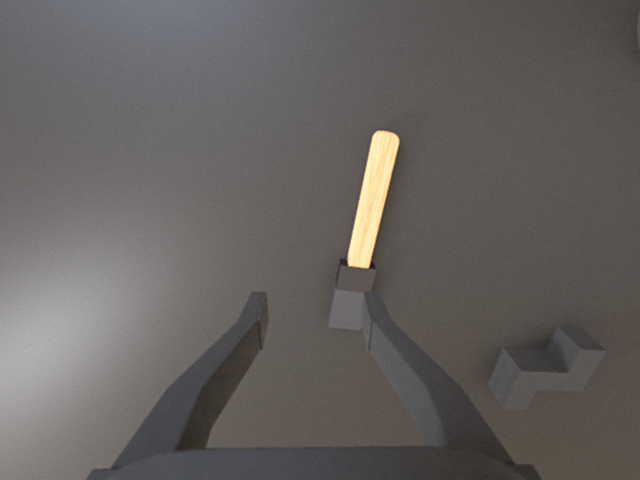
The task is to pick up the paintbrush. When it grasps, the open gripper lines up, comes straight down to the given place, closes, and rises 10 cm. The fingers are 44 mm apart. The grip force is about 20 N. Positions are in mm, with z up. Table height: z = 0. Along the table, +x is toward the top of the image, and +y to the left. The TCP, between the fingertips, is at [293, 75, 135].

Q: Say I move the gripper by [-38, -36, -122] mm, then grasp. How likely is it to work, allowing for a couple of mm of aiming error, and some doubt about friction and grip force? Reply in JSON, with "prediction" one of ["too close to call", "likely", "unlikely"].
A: {"prediction": "too close to call"}

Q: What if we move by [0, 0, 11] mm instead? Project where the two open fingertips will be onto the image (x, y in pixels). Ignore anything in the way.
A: [264, 321] and [365, 321]

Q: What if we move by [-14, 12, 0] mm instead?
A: [244, 330] and [335, 329]

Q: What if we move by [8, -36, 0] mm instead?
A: [345, 290] and [441, 290]

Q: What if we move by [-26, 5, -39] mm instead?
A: [271, 301] and [342, 301]

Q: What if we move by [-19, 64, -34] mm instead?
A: [169, 298] and [244, 298]

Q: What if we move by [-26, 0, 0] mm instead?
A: [271, 348] and [359, 347]

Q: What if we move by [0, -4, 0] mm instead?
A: [277, 306] and [371, 305]

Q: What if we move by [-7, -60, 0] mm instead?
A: [395, 316] and [486, 315]
